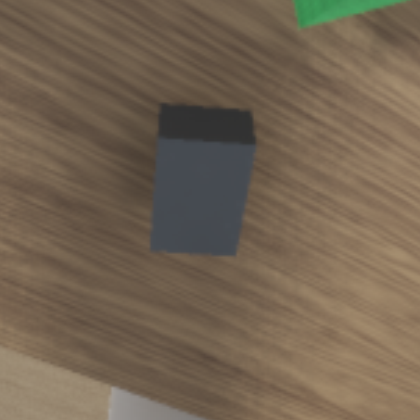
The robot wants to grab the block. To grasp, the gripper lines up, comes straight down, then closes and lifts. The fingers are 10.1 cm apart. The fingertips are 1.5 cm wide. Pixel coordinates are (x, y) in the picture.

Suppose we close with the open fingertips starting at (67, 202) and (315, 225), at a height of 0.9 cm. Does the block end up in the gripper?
Yes.
